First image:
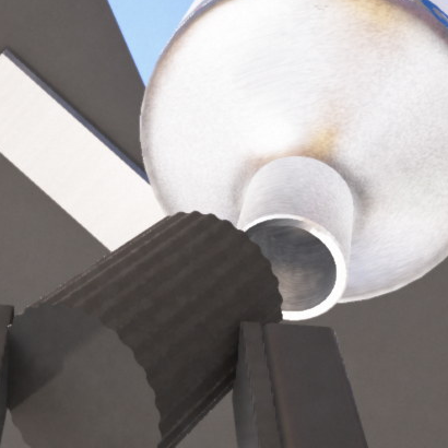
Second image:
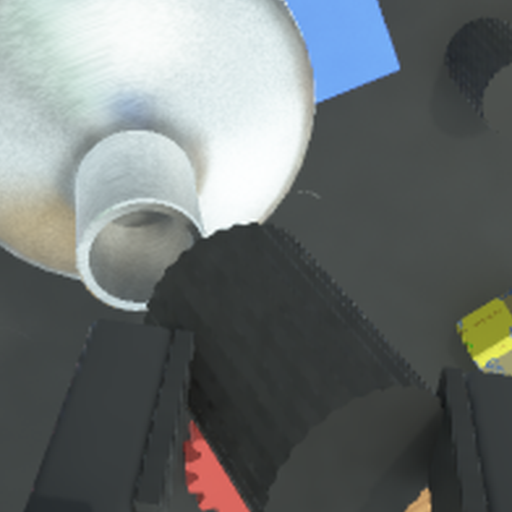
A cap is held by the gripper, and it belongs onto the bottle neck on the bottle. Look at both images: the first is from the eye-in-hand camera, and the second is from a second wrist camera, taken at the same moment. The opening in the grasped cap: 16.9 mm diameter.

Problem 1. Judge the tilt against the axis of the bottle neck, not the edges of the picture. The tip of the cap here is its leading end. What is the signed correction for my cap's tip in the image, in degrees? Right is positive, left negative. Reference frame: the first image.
-19.8°
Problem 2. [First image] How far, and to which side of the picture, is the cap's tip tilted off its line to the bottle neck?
19.8° to the right
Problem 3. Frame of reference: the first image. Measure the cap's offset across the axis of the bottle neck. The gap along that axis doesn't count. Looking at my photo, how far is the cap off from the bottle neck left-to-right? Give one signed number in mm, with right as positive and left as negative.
-9.4 mm
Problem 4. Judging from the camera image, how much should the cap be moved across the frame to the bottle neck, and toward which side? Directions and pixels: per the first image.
9.4 mm toward the right
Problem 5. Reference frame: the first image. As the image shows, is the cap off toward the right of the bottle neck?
No
